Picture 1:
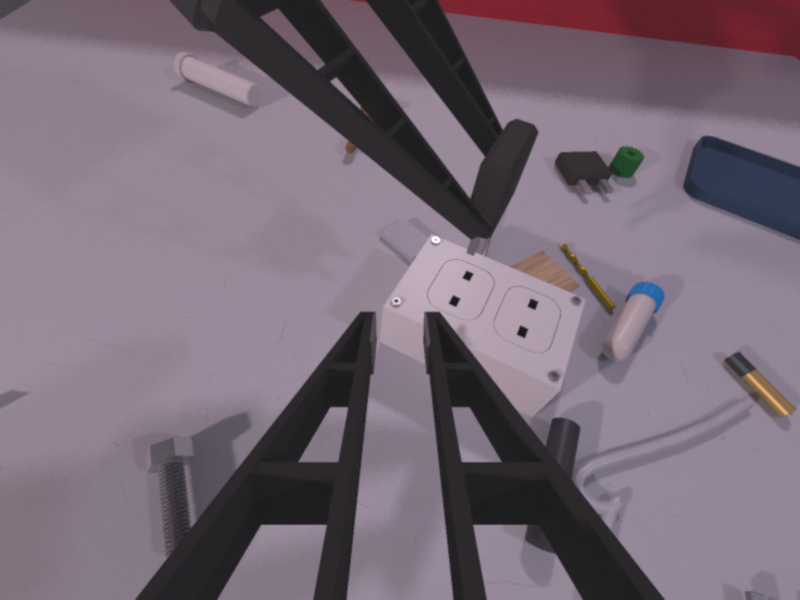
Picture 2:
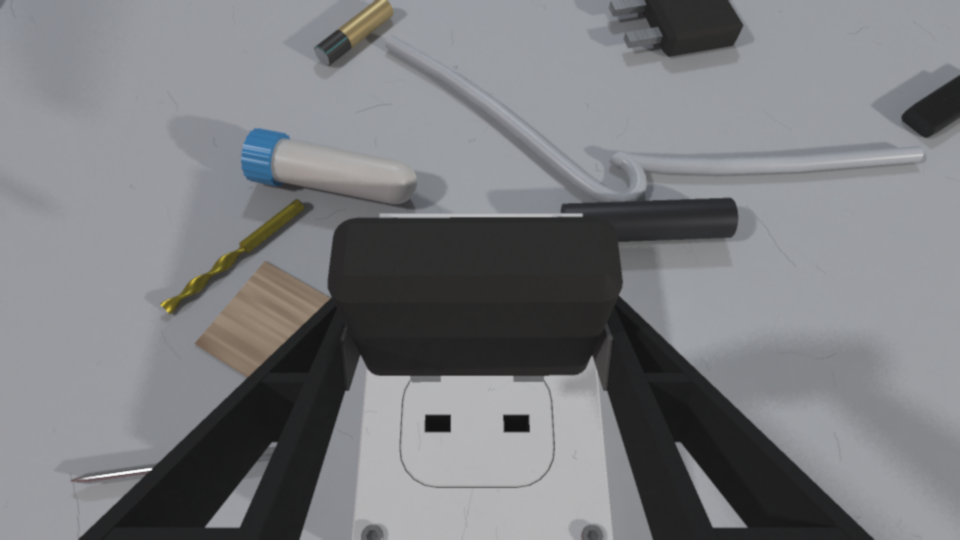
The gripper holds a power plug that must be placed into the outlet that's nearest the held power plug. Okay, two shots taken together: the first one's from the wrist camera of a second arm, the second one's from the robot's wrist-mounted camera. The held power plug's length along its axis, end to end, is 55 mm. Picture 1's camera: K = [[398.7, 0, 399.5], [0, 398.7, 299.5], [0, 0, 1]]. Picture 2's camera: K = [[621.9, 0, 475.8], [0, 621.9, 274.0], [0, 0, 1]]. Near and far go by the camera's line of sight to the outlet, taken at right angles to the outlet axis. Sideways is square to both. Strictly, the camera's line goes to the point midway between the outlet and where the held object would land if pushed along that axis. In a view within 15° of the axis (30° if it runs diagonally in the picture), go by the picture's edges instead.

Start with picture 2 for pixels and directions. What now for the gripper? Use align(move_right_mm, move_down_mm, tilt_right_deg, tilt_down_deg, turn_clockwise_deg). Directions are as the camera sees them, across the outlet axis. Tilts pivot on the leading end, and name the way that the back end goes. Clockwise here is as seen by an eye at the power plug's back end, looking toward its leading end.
align(0.0, 0.0, 0, 0, 0)

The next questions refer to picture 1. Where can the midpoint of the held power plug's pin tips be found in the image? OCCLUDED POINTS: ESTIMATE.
[479, 237]

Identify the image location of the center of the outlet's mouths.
[461, 288]

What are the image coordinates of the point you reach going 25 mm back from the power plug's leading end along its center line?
[492, 199]

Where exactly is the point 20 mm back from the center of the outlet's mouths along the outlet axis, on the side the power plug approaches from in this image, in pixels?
[469, 266]

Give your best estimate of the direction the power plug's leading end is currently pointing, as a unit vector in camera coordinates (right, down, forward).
[-0.09, 0.58, 0.81]

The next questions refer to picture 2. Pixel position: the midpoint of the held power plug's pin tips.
[477, 373]

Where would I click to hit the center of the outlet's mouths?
[477, 423]

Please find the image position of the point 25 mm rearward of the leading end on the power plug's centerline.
[476, 329]

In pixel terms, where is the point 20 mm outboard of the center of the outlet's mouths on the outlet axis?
[477, 403]

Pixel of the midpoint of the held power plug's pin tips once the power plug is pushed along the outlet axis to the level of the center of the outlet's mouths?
[477, 423]

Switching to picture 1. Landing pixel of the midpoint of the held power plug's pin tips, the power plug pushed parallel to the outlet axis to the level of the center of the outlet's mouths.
[461, 288]
